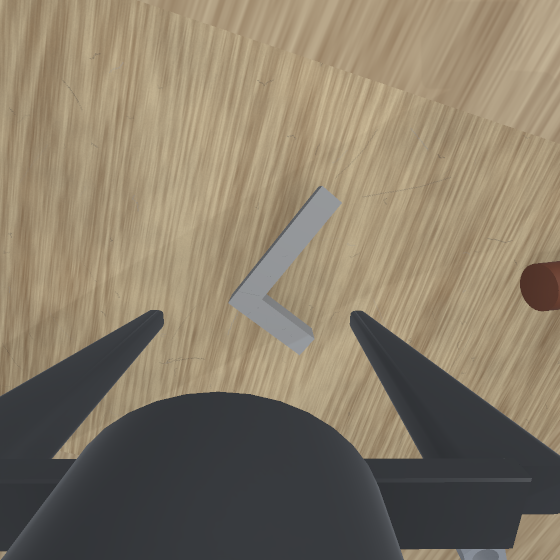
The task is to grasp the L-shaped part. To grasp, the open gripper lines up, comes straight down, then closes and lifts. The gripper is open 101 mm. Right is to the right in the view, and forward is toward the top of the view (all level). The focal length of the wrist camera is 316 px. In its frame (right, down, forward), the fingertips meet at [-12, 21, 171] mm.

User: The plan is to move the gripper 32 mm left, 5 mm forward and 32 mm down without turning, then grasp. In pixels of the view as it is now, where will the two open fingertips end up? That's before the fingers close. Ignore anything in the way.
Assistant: [130, 291] and [289, 292]

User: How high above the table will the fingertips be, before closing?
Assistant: 6 mm

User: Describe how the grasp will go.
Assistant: It's held firmly, and lifts cleanly.
